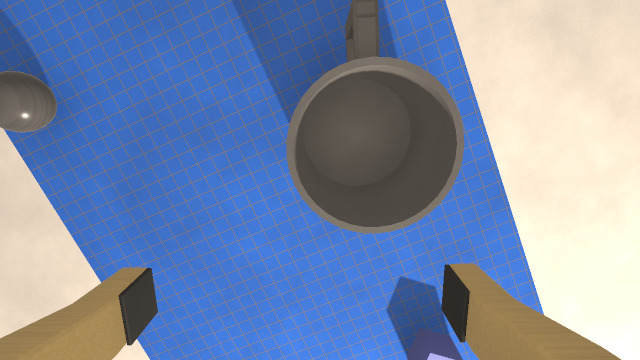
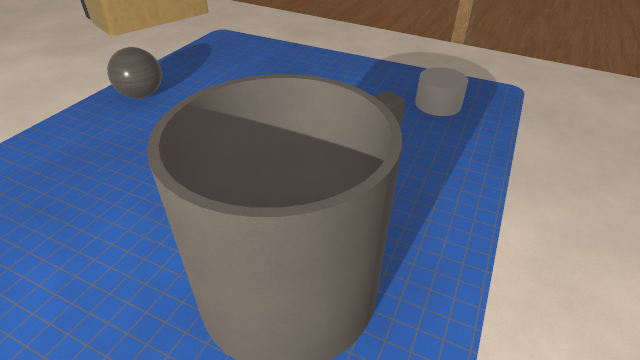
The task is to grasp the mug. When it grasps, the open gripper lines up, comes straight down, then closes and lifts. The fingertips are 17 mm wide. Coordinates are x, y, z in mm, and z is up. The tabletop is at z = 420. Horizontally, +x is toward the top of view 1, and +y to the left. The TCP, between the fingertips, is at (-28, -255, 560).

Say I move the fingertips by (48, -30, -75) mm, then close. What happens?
It's held firmly, and lifts cleanly.

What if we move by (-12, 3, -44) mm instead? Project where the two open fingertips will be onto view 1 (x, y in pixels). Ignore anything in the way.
(195, 262) and (401, 259)

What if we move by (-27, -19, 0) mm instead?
(214, 355) and (488, 353)

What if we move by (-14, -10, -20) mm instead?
(205, 293) and (447, 291)
